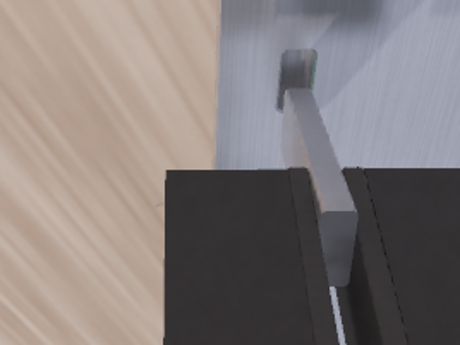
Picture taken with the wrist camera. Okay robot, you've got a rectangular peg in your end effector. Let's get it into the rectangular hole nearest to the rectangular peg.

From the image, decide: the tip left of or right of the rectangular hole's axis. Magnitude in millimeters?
left, 0.8 mm

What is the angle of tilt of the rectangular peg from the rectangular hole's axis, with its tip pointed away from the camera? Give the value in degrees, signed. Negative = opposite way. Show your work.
Tip at [296, 121]
20 mm back along its center line: [324, 213]
If it were straight, that would be at [319, 249]
The difference has a component of 30.5 px toward the camera
At about 7.12 px/mm, that's 30.5 / 7.12 = 4.3 mm
Its rear end leans asin(4.3 / 20) = 12° that way, so its tip points away from the camera
So: 12

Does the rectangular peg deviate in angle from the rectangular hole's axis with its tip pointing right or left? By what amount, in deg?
left, 3°

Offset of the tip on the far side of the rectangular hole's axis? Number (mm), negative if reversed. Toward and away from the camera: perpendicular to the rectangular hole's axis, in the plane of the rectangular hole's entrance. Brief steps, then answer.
Tip at [296, 121], rectangular hole at [296, 82]
Gap along the axis ≈ 3.4 mm
Pushed straight in, it lands at [292, 103]
Its miss has a component of 19.9 px away from the camera
Scale that way ≈ 6.87 px/mm
Offset = 19.9 / 6.87 = 2.9 mm
So: 2.9

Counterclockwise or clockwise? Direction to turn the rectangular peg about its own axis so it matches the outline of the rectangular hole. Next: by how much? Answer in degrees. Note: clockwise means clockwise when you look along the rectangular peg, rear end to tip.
0°
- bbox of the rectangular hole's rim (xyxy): [277, 50, 316, 111]
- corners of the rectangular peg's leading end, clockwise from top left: [284, 88], [312, 88], [307, 151], [280, 152]
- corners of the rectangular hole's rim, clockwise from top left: [283, 50], [316, 50], [307, 111], [277, 111]
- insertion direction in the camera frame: [0.00, -0.71, 0.70]
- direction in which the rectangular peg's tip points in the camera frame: [0.00, -0.54, 0.84]
